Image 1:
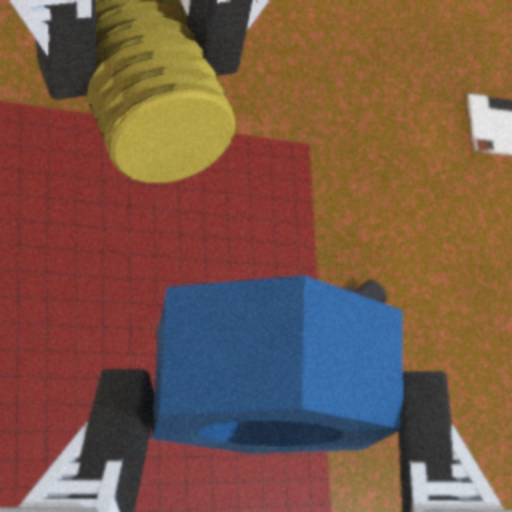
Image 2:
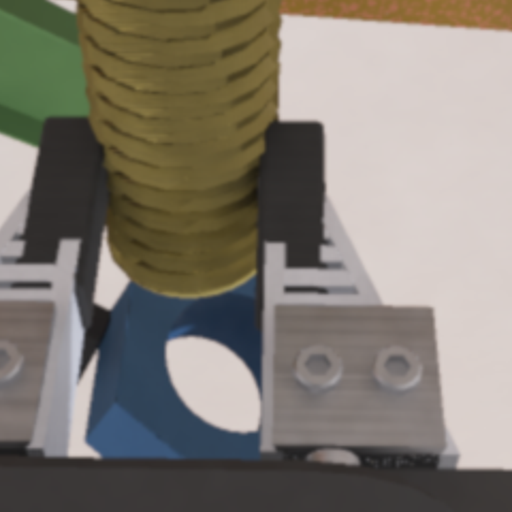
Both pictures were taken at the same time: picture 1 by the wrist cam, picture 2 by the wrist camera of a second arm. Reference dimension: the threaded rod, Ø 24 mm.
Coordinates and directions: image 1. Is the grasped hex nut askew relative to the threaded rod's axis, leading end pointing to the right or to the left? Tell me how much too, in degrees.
Right, 24°
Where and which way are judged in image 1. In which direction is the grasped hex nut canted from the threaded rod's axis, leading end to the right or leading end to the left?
Right
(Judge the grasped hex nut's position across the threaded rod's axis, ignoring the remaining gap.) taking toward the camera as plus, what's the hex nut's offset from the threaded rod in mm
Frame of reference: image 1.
-6.6 mm
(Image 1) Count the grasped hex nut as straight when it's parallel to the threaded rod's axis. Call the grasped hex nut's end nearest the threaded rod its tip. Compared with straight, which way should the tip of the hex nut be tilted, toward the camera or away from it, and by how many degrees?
Away from the camera, 5°
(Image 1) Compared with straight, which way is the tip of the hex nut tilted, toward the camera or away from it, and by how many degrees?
Toward the camera, 5°
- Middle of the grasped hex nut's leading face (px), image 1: (275, 318)
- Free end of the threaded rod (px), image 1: (175, 142)
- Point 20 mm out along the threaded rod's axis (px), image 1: (214, 233)
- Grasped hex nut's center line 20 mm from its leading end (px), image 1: (272, 432)
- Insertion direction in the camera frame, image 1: [-0.40, -0.86, 0.31]
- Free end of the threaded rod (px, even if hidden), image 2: (192, 235)
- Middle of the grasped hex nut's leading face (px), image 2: (236, 359)
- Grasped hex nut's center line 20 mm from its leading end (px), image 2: (198, 400)
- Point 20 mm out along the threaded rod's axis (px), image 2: (197, 323)
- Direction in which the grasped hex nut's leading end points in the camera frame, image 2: [0.38, -0.51, -0.77]
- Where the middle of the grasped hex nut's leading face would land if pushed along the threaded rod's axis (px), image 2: (234, 210)
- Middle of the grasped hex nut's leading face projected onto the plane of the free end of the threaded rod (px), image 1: (203, 155)
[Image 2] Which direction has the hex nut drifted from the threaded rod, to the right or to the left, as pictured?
It has drifted to the right.
